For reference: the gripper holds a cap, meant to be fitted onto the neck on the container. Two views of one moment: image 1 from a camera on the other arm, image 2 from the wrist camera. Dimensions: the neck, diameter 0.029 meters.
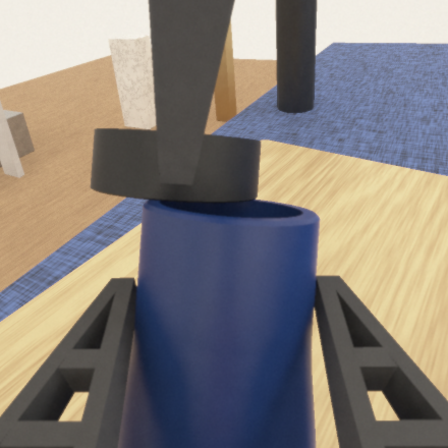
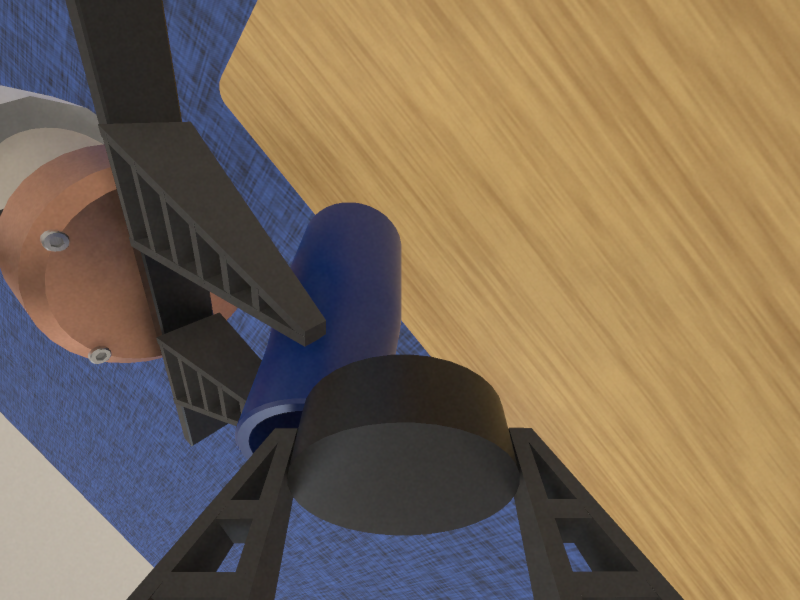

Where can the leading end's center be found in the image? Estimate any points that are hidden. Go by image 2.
(402, 421)
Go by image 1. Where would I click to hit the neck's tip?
(230, 205)
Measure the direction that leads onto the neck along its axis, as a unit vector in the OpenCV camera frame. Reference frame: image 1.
[-0.07, 1.00, 0.00]
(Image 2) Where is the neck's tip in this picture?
(314, 449)
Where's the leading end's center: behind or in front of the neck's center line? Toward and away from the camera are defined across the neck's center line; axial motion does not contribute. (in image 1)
behind
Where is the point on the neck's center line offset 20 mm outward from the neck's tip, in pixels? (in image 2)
(289, 577)
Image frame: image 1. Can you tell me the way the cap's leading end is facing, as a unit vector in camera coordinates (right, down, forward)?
[-0.07, 1.00, 0.00]
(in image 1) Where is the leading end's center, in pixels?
(175, 191)
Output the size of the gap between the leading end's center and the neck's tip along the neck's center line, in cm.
0.0 cm
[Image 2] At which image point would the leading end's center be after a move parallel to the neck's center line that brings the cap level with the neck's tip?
(402, 421)
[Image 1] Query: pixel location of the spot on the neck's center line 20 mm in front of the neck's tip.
(239, 86)
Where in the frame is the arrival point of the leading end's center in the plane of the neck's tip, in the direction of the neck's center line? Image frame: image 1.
(175, 192)
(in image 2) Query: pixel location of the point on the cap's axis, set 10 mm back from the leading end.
(403, 479)
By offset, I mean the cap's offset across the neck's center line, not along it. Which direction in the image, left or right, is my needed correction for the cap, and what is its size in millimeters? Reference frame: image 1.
Right, 10 mm
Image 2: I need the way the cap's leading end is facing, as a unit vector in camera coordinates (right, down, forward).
[0.00, -0.62, 0.79]
